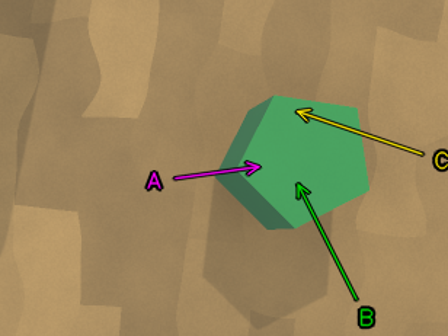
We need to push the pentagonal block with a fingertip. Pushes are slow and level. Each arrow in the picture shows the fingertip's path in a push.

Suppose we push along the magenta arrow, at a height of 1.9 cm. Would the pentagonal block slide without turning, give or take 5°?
Yes.
